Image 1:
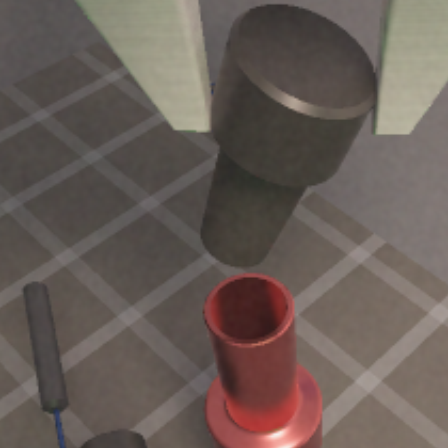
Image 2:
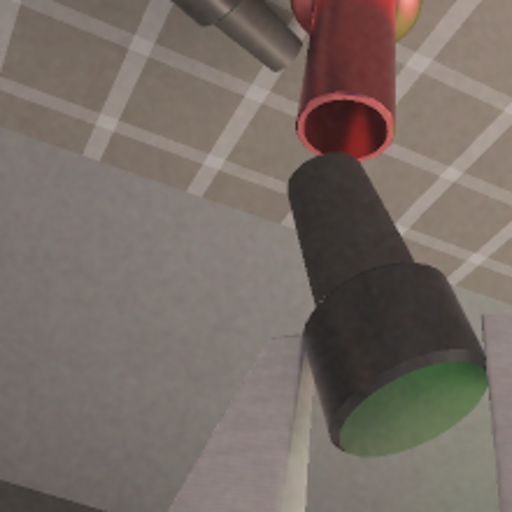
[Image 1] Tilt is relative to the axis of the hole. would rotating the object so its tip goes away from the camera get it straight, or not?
no
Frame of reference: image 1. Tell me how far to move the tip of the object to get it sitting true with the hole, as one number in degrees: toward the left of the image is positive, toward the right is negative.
-20°
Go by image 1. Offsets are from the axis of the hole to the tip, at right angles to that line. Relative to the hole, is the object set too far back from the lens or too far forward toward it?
Too far back from the lens, 5 mm.
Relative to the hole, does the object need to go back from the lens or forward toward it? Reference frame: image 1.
Forward toward the lens, 5 mm.
